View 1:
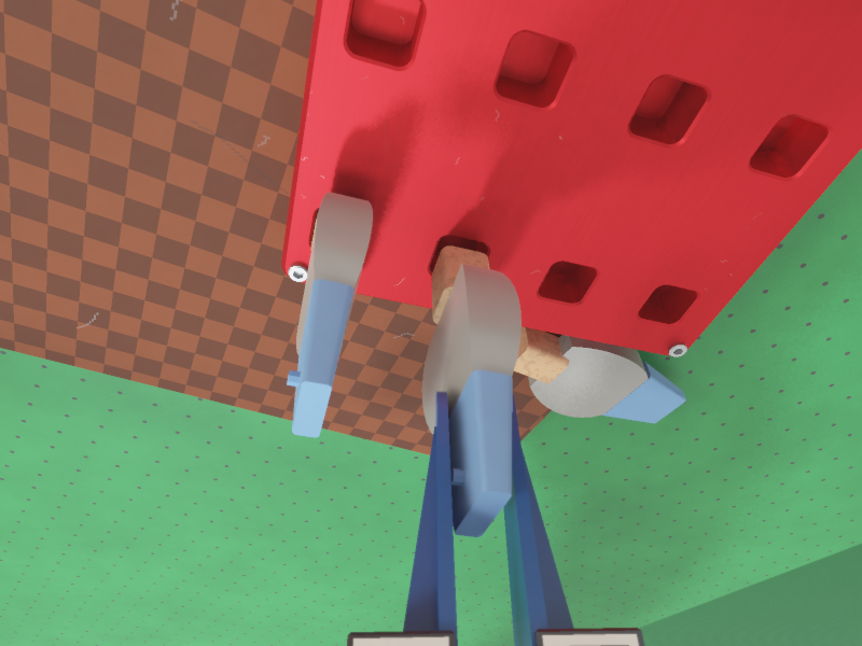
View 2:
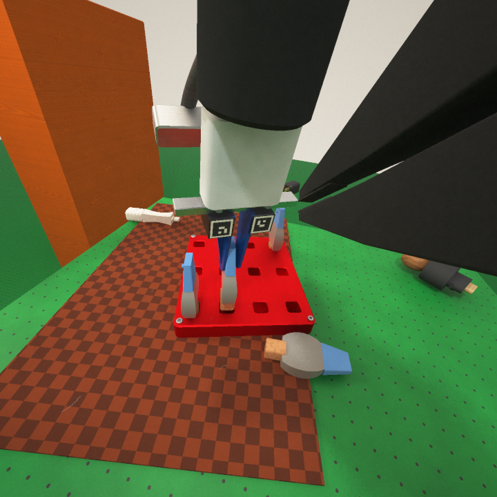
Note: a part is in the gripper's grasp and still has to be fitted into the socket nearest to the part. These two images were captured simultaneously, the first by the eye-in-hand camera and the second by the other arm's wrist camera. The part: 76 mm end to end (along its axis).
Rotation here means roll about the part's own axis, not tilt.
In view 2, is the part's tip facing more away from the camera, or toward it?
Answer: Away
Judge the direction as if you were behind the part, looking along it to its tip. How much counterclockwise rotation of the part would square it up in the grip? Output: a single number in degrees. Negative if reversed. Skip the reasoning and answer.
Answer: 15
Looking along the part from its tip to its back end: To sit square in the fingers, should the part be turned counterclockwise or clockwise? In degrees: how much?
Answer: 15 degrees clockwise
